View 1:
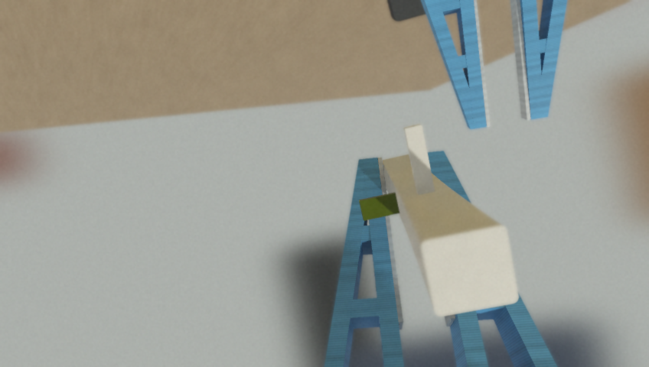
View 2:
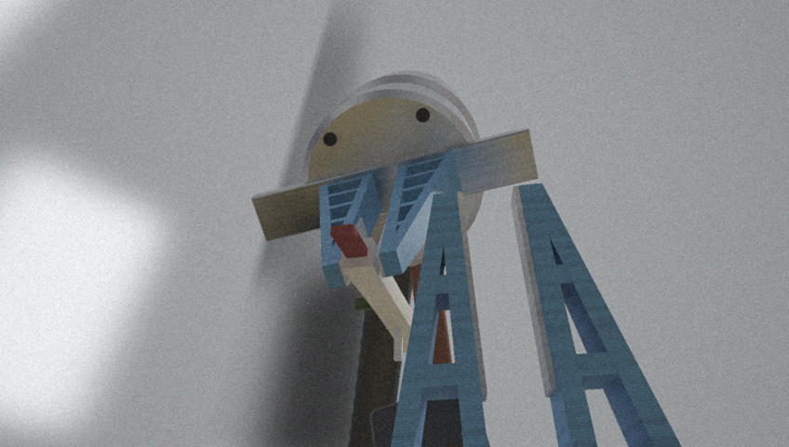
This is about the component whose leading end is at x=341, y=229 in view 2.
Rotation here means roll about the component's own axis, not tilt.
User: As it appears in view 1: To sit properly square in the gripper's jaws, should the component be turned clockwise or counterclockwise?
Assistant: Clockwise
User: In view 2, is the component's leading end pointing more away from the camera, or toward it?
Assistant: Toward
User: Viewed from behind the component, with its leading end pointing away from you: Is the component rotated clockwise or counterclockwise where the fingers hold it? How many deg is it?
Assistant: 6.9° counterclockwise
